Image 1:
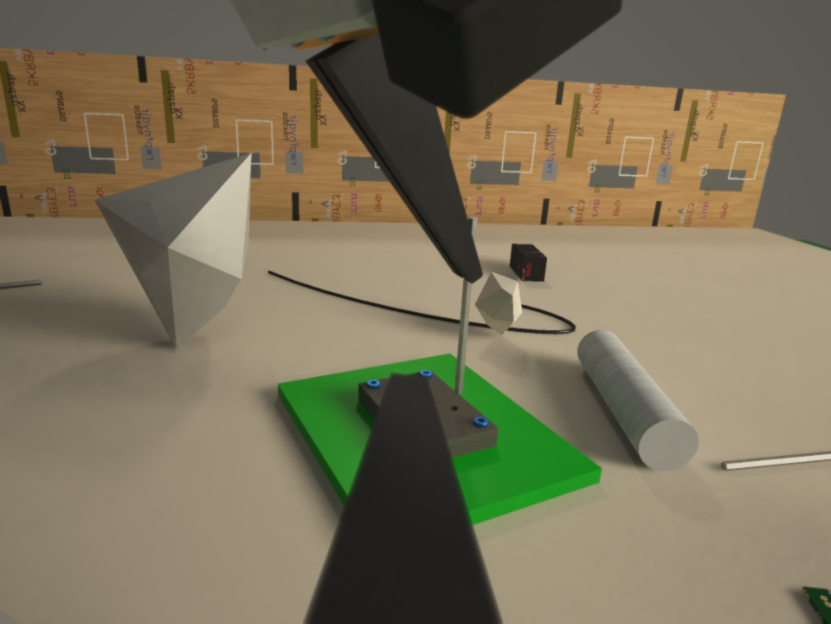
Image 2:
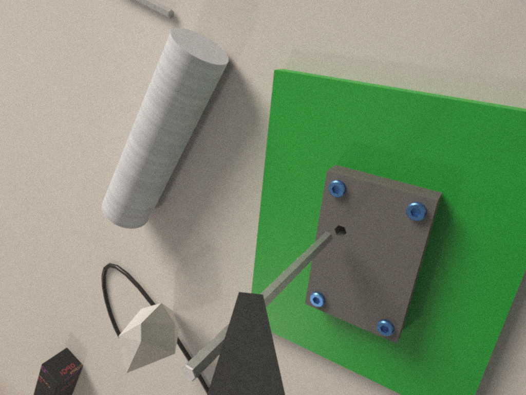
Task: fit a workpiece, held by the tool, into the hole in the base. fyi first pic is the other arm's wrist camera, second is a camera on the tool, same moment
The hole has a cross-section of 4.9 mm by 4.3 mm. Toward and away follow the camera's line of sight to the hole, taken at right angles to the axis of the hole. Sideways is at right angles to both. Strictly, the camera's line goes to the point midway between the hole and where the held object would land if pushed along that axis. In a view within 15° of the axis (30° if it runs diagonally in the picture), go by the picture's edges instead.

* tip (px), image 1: (458, 392)
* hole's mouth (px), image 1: (453, 408)
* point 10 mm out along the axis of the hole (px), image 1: (454, 388)
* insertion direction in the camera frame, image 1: [-0.05, 0.94, 0.34]
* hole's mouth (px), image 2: (340, 231)
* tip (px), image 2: (327, 236)
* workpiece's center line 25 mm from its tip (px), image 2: (298, 265)
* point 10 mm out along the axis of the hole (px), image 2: (330, 241)
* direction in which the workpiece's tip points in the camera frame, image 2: [0.51, -0.30, 0.81]
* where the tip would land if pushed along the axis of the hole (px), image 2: (335, 229)
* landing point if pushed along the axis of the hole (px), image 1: (457, 407)

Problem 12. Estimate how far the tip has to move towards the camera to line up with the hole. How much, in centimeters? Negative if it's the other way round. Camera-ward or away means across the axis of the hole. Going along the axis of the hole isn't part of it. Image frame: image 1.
0.1

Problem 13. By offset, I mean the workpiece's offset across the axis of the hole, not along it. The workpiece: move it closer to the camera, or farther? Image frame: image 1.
Closer
